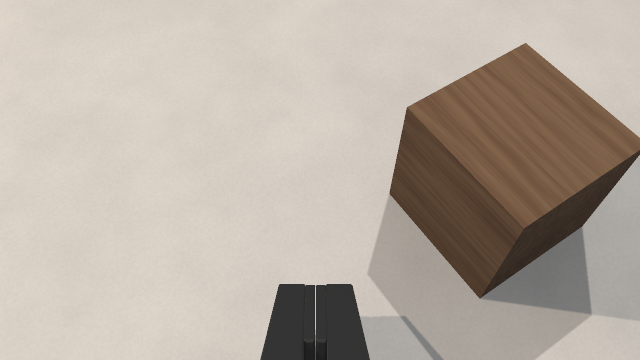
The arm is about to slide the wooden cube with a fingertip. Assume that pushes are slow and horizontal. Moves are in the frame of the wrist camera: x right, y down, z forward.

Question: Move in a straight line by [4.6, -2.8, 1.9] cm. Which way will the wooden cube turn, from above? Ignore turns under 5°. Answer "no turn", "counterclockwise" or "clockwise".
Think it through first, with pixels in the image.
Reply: The push goes from [315, 312] to [476, 200].
In the image, it goes mostly right.
The center of mass is at [502, 172]. Projected to the push's height, it's at [492, 193].
The push's line passes through the center of mass.
Pushing right, through the center of mass, slides it with almost no turn.
Answer: no turn

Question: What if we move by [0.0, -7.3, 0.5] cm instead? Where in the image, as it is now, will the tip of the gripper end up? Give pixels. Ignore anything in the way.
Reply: [315, 32]
